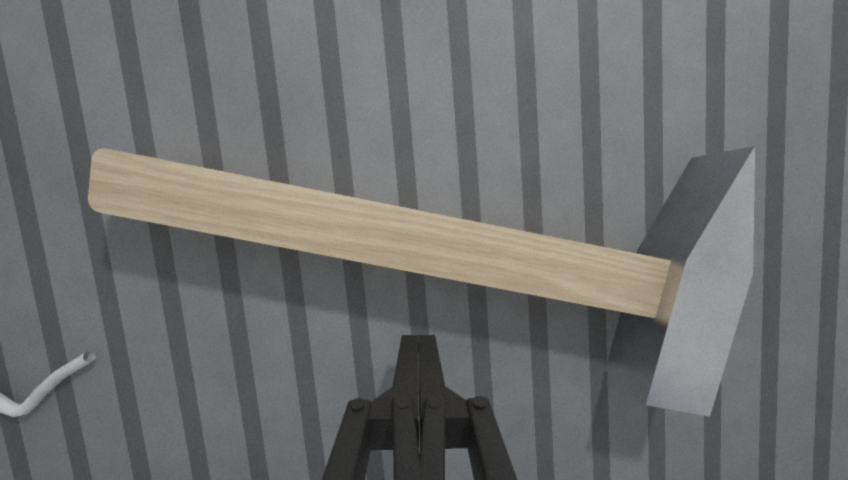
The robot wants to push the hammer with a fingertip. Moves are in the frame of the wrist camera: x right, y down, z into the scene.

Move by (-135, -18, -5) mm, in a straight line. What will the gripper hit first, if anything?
Nothing

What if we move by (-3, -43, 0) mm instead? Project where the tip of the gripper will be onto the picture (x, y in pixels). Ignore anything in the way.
(412, 254)

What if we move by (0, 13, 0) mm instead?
(418, 374)

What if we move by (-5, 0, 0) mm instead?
(408, 347)

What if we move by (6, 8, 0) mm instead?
(432, 364)
